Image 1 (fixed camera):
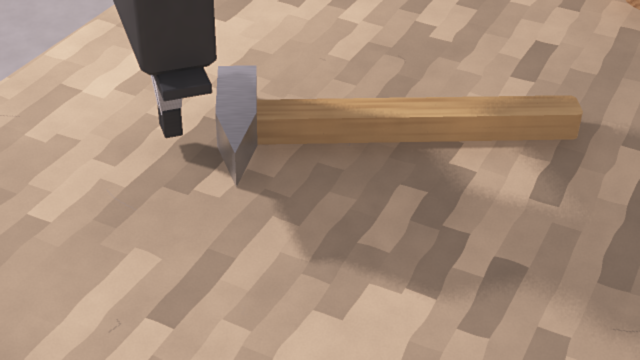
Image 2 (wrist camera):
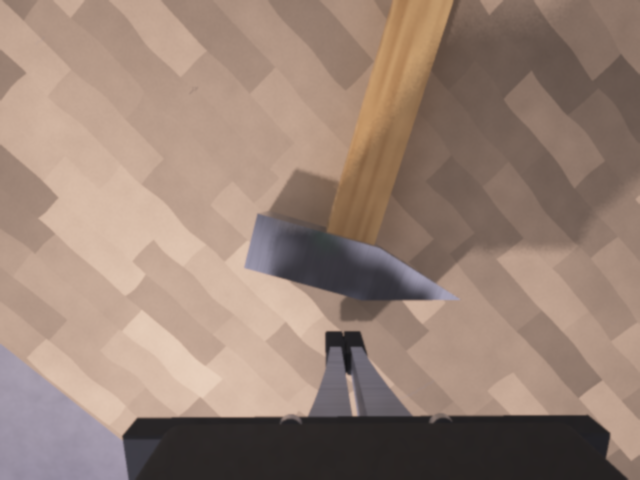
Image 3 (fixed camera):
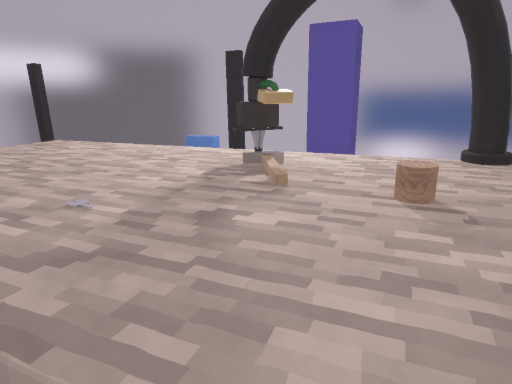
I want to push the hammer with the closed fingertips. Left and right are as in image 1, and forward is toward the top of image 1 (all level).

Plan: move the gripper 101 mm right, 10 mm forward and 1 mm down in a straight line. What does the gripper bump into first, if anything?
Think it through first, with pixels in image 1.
Path of the gripper's tip: (171, 129) to (354, 124)
Height above the table: 12 mm to 11 mm
After 19 mm, a finger hits the hammer at (217, 117).
Answer: The hammer
